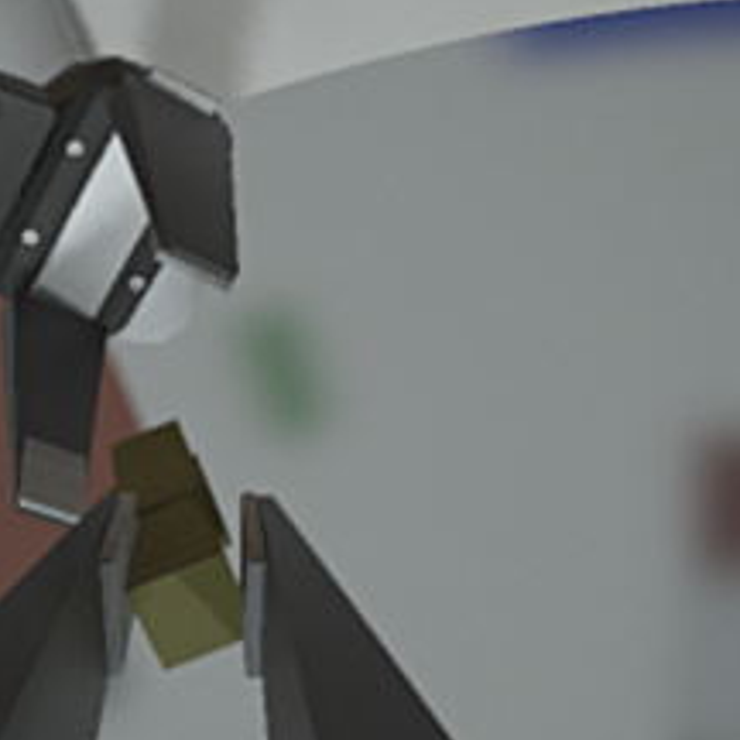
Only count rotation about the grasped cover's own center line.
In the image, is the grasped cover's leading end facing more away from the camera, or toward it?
away
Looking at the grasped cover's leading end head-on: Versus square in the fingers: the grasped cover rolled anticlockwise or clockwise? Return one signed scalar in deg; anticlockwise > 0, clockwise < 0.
-20
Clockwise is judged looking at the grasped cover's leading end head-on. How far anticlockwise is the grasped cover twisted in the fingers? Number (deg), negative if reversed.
-20
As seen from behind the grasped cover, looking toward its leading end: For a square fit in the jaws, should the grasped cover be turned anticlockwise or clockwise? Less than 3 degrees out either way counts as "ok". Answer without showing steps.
clockwise
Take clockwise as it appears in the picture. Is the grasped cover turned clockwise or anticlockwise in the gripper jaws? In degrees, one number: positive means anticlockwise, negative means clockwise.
20
